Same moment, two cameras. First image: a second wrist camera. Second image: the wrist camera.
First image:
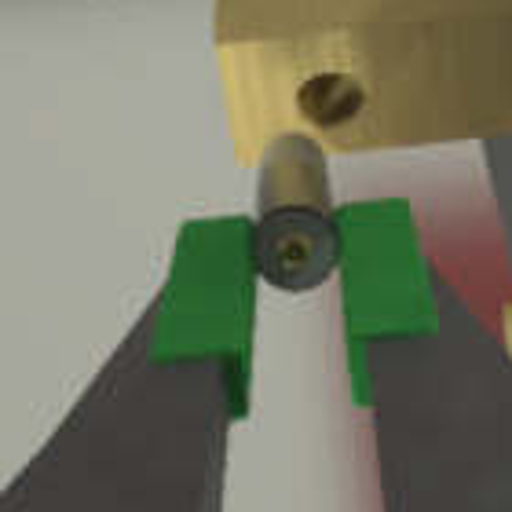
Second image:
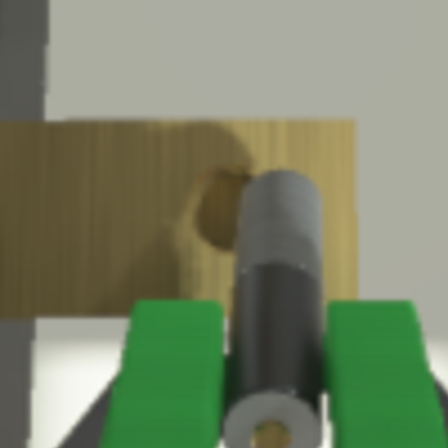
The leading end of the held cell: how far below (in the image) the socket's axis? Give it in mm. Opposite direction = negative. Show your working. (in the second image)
Tip at (281, 203), socket at (230, 209)
Gap along the axis ≈ 13.3 mm
Pushed straight in, it lands at (281, 206)
Its miss has a component of 3.4 px up in the image
Scale that way ≈ 7.42 px/mm
Offset = 3.4 / 7.42 = 0.5 mm
Answer: -0.5
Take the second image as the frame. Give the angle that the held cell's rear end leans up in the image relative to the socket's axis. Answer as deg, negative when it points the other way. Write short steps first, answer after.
Tip at (281, 203)
30 mm back along its center line: (275, 346)
If it were straight, that would be at (279, 197)
The difference has a component of 149.5 px down in the image
At about 9.62 px/mm, that's 149.5 / 9.62 = 15.5 mm
Its rear end leans asin(15.5 / 30) = 31° that way, so its tip points up in the image
Answer: -31
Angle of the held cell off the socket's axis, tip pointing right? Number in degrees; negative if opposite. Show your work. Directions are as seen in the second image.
Tip at (281, 203)
30 mm back along its center line: (275, 346)
If it were straight, that would be at (279, 197)
The difference has a component of 4.6 px left
At about 9.43 px/mm, that's 4.6 / 9.43 = 0.5 mm
Its rear end leans asin(0.5 / 30) = 1° that way, so its tip points right
Answer: 1
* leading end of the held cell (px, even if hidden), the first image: (292, 164)
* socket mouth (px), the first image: (330, 101)
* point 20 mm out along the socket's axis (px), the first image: (341, 188)
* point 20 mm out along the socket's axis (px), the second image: (223, 206)
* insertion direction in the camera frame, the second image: [0.00, 0.18, 0.98]
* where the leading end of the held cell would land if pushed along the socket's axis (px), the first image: (288, 108)
